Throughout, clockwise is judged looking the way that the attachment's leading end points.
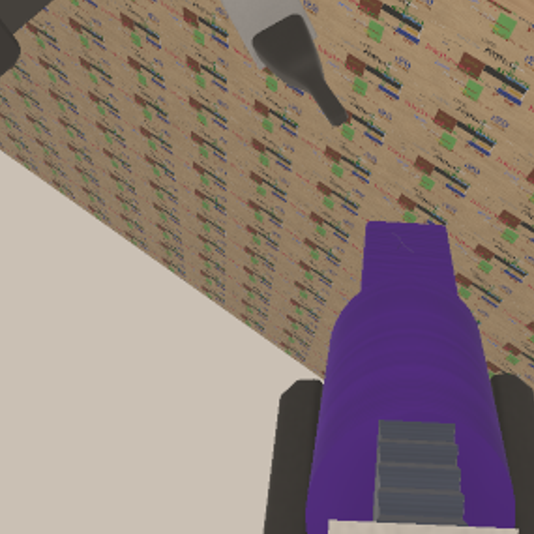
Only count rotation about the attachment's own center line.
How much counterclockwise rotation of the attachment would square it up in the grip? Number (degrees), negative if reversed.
5
